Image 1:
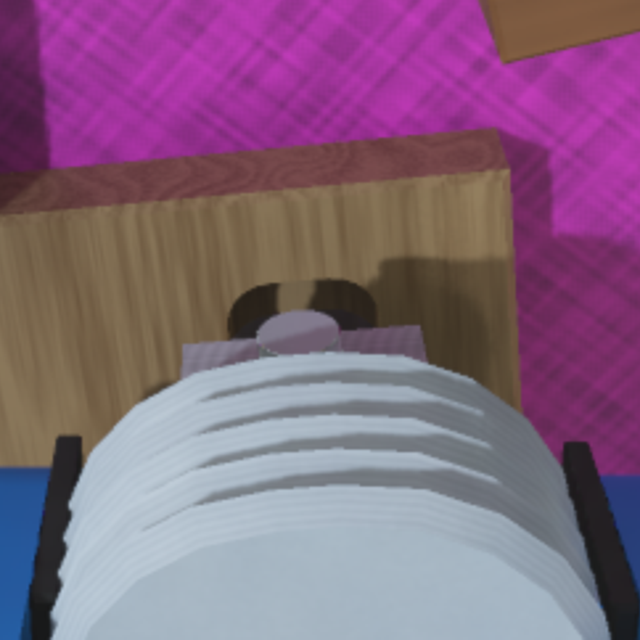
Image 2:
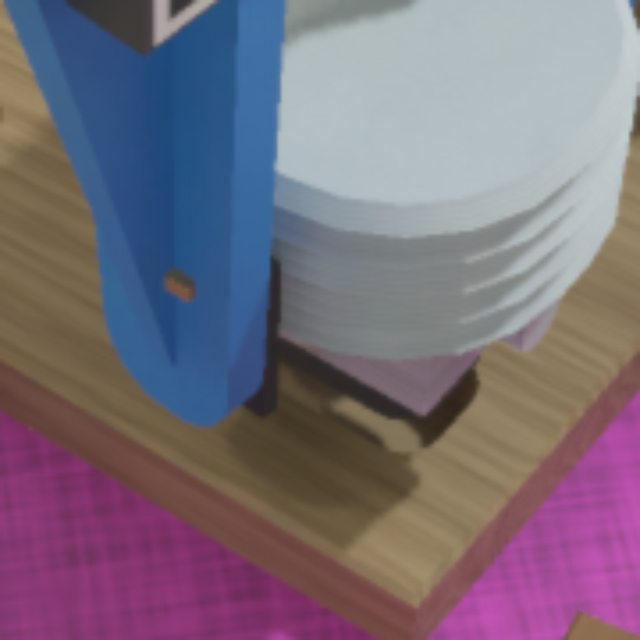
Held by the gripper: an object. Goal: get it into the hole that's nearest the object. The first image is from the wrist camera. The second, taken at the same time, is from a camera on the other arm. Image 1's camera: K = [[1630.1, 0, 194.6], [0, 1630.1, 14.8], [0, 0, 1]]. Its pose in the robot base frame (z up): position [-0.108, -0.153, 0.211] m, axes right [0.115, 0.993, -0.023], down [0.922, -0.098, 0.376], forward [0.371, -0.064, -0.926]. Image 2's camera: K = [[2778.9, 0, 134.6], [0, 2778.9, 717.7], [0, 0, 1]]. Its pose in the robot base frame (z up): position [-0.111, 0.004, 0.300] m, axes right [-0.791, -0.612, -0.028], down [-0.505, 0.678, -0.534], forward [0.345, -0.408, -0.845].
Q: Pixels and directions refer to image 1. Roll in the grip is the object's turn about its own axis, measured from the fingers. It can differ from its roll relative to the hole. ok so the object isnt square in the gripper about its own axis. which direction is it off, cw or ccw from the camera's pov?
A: ccw
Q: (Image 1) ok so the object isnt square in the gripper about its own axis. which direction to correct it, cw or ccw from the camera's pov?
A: cw
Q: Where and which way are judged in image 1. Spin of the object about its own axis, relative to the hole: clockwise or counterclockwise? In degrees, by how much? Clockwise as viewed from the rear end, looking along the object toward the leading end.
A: 0 deg
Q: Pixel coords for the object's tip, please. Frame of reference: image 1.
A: [312, 418]
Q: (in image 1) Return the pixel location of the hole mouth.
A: [310, 392]
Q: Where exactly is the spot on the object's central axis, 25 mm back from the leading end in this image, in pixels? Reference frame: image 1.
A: [324, 593]
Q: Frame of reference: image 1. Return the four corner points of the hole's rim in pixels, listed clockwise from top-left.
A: [222, 287], [375, 274], [394, 492], [249, 503]
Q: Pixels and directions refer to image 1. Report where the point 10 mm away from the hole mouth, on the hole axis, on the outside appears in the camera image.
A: [315, 453]
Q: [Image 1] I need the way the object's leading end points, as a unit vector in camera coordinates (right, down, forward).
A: [0.03, -0.38, 0.93]
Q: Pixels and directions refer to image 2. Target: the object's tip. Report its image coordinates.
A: [352, 334]
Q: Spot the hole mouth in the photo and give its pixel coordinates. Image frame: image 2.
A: [351, 361]
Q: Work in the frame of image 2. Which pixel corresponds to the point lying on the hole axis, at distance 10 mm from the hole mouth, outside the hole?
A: [355, 299]
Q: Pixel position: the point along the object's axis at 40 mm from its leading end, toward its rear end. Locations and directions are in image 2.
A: [369, 53]
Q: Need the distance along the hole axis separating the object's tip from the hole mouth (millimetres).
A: 4.3 mm
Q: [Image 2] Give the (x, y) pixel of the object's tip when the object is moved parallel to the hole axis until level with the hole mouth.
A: [351, 360]
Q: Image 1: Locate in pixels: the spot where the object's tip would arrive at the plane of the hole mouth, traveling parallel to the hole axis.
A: [310, 393]
